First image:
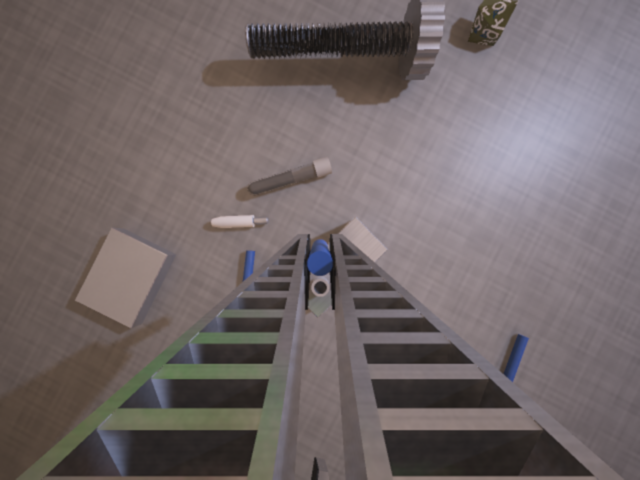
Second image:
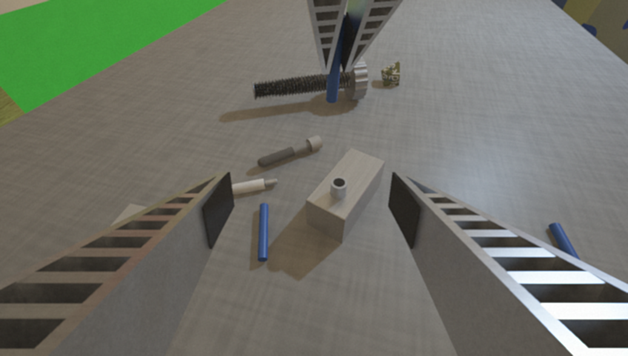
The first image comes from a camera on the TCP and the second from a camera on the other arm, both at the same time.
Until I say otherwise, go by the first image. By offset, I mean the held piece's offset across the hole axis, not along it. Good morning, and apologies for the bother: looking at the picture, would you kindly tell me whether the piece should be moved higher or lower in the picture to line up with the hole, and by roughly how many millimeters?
Lower, by 25 mm
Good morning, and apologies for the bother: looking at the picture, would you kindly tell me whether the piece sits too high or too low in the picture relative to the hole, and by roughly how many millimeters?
Too high, by 25 mm
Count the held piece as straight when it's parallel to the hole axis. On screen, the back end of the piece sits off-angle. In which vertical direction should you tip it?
Up
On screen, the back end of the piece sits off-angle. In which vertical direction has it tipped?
Down
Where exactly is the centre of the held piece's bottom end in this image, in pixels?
x=319, y=247
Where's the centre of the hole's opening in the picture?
x=320, y=287
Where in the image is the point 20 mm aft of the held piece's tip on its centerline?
x=319, y=252
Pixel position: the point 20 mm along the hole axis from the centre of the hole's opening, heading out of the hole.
x=320, y=293
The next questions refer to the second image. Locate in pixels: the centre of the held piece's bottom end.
x=331, y=99
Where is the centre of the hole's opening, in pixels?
x=339, y=182
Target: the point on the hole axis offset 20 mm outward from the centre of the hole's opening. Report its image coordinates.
x=341, y=159
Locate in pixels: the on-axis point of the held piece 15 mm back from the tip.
x=333, y=76
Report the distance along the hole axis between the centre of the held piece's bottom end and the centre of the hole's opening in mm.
46 mm
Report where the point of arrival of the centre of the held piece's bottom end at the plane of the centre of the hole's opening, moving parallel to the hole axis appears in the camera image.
x=328, y=157
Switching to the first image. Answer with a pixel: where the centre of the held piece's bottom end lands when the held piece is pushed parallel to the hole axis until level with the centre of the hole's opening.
x=319, y=246
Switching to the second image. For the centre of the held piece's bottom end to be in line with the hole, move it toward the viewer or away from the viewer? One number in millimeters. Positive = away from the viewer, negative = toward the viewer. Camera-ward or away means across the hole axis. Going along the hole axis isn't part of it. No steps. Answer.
-24
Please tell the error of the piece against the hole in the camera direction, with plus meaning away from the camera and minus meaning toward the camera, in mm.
+24 mm
